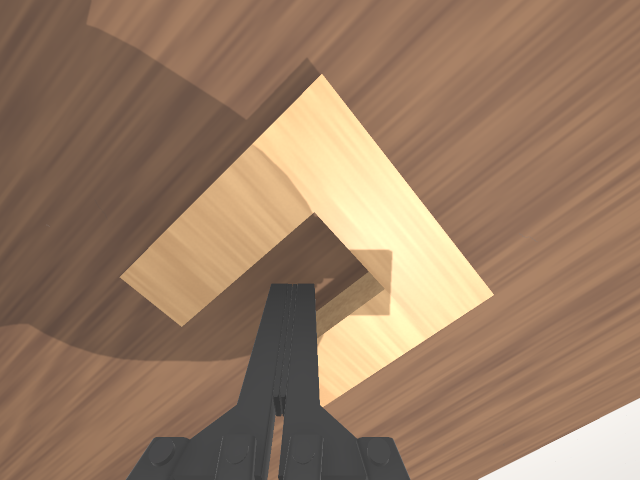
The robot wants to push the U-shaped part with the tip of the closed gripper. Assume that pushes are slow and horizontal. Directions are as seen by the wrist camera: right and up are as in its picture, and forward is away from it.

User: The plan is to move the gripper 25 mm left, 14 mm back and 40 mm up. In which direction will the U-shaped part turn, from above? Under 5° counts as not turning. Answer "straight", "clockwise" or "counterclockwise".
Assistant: clockwise

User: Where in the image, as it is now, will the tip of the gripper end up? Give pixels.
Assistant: (210, 179)
